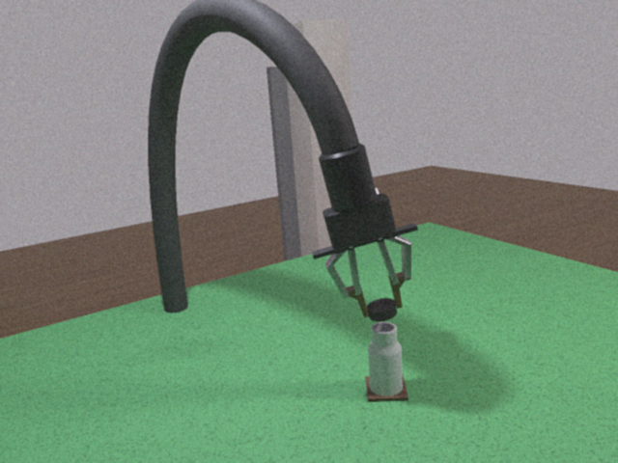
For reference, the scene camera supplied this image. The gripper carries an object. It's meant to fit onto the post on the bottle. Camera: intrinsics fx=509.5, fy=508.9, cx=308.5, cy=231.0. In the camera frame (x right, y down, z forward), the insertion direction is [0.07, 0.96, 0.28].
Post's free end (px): (383, 327)
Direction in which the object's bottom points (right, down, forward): [0.27, 0.92, 0.29]
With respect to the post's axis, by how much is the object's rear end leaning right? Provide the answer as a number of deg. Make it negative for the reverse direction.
-11
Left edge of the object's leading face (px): (369, 317)
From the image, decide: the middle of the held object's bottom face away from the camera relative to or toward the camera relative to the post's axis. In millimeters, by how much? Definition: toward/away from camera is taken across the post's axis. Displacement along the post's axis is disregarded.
Can't tell exactly from this view: probably between 5.0 mm toward and 6.0 mm away. A closer look or another angle would help.
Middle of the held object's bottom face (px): (383, 314)
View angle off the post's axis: 63 degrees
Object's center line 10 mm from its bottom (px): (381, 307)
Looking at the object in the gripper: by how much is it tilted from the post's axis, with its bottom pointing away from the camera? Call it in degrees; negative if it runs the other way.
2
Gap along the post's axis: 16.5 mm
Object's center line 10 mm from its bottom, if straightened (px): (382, 307)
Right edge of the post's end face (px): (396, 327)
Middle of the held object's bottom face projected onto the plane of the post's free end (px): (383, 326)
